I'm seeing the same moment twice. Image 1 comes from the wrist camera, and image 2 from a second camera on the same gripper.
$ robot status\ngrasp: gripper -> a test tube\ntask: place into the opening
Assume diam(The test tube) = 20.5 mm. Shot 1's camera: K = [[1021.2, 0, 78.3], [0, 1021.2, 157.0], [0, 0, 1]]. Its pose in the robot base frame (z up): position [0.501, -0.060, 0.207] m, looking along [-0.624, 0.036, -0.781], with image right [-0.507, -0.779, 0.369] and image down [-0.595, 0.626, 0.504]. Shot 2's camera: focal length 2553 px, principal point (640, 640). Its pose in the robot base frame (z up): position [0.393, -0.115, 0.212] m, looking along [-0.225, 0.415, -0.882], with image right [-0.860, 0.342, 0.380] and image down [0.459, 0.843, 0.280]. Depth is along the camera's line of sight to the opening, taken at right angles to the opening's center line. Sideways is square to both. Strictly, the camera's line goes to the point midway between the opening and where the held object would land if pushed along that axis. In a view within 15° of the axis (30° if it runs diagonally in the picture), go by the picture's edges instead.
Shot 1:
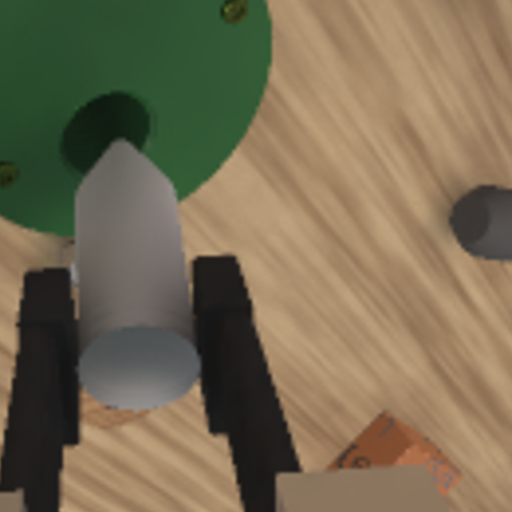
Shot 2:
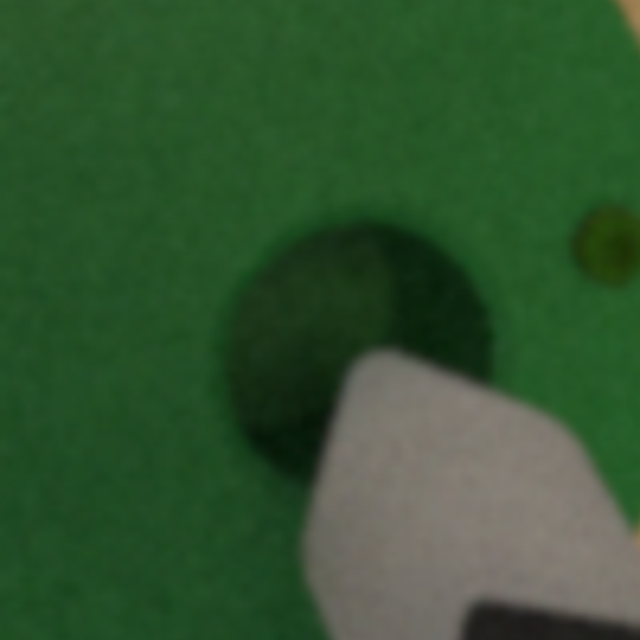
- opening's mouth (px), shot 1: (109, 138)
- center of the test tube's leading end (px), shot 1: (121, 149)
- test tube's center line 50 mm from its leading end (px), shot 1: (134, 313)
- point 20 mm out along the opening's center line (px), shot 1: (147, 185)
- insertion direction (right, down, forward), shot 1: [-0.37, -0.50, 0.78]
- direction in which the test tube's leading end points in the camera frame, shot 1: [-0.01, -0.58, 0.81]
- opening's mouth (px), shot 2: (367, 365)
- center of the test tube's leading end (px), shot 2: (381, 382)
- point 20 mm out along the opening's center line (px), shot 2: (451, 420)
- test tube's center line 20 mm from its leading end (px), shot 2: (459, 542)
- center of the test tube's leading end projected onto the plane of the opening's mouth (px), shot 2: (355, 365)
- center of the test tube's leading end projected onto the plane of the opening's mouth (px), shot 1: (109, 134)
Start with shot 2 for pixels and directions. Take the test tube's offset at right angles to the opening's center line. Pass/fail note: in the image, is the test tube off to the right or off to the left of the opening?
Off to the left
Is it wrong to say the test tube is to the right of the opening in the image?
Yes
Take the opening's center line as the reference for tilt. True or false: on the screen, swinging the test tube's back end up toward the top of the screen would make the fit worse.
False
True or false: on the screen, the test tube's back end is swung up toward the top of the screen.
False
